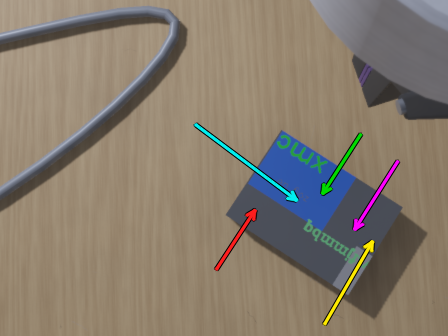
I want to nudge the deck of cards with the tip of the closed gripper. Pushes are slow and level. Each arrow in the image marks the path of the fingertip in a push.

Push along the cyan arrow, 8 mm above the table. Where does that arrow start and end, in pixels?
From (195, 124) to (296, 199)

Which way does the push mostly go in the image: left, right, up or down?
right

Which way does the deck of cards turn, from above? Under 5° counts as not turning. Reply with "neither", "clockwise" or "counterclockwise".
neither
